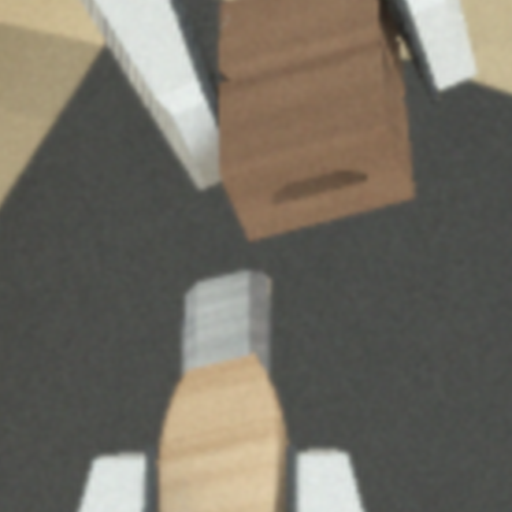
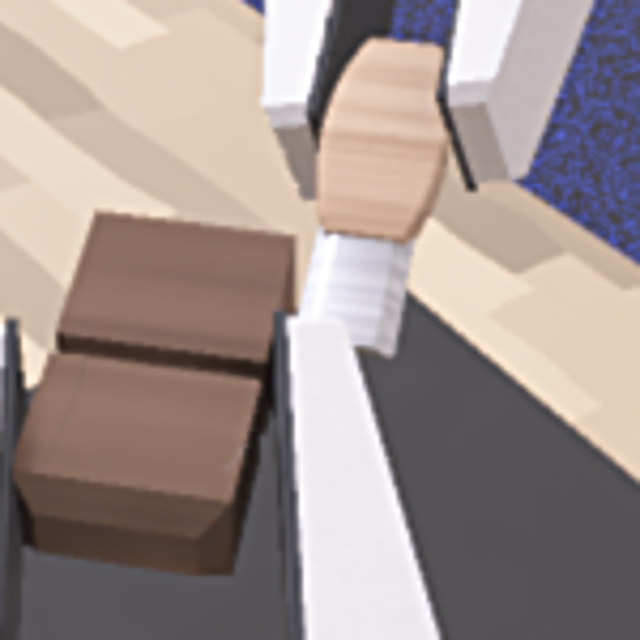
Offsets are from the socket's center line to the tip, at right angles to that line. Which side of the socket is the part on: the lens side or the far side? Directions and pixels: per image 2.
the far side
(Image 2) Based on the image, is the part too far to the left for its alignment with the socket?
No
